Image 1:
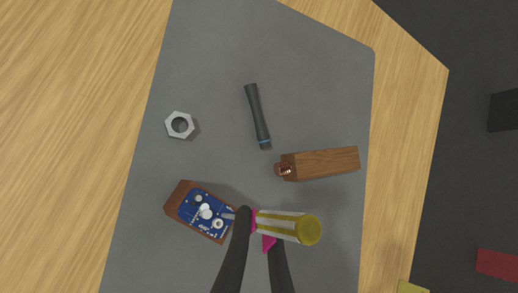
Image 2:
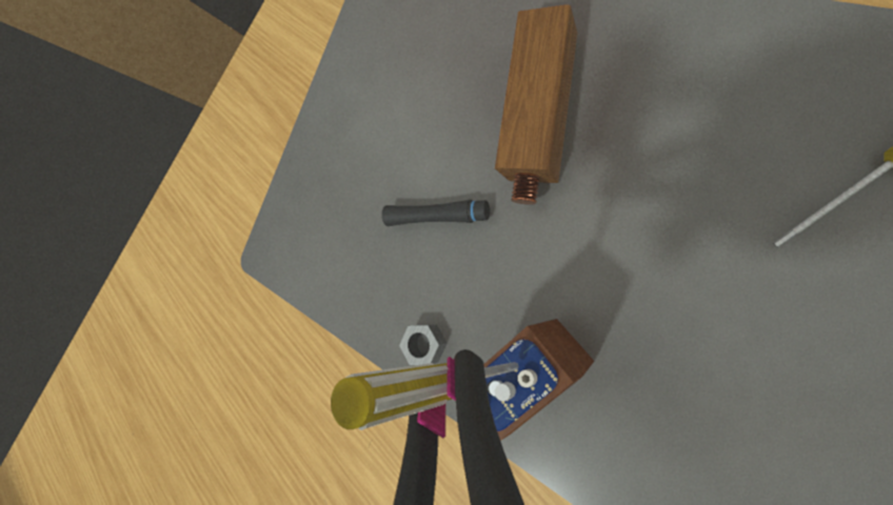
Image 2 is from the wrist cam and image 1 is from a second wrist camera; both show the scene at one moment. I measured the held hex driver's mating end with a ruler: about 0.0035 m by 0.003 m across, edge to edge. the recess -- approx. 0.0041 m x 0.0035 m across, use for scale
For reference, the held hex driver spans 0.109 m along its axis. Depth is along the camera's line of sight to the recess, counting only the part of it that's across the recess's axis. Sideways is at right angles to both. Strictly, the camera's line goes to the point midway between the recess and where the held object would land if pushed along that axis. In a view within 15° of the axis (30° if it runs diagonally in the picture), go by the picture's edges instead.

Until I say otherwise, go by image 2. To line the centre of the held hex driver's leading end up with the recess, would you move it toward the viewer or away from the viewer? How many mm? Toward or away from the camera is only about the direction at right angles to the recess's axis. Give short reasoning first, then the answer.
Image 2: tip at [515, 366], recess at [525, 378]
Image 1: tip at [223, 215], recess at [218, 223]
Let g be the gap along the axis, d the offset away from image 2's camera, and s the offset downward in image 2
s ≈ -6.2 mm
In image 2 it looks 2.4 mm out along the axis: 0.32 g + 0.95 d + 0.05 s = 2.4
In image 1 it looks 1.1 mm out along the axis: 0.31 g - 0.79 d - 0.53 s = 1.1
Solving: g = 0.1 mm, d = 2.8 mm
=> toward, 2.8 mm
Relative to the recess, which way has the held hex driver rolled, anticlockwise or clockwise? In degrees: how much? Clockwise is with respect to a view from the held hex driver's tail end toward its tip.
Unclear from this view: somewhere between 4° clockwise and 28° anticlockwise. A closer look or another angle would help.
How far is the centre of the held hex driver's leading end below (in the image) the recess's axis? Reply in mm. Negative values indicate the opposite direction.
-6.2
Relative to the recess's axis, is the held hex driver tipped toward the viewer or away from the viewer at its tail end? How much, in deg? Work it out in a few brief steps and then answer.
Tip at [515, 366]
50 mm back along its center line: [463, 377]
If it were straight, that would be at [465, 377]
The difference has a component of 2.0 px away from the viewer
At about 2.7 px/mm, that's 2.0 / 2.7 = 0.7 mm
Its tail end leans asin(0.7 / 50) = 1° that way, so its tip points toward the viewer
=> away, 1°
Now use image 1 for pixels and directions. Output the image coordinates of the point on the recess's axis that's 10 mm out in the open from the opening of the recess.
[222, 225]
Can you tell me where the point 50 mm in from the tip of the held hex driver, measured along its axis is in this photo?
[249, 219]
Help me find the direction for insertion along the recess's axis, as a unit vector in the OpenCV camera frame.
[-0.44, 0.18, 0.88]
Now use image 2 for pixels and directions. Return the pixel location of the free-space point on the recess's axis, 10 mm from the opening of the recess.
[518, 381]
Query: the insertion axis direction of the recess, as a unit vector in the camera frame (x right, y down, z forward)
[0.47, 0.16, 0.87]
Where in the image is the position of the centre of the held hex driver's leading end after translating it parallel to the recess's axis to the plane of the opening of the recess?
[515, 366]
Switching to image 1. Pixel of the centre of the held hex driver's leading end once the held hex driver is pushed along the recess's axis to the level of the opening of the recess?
[222, 215]
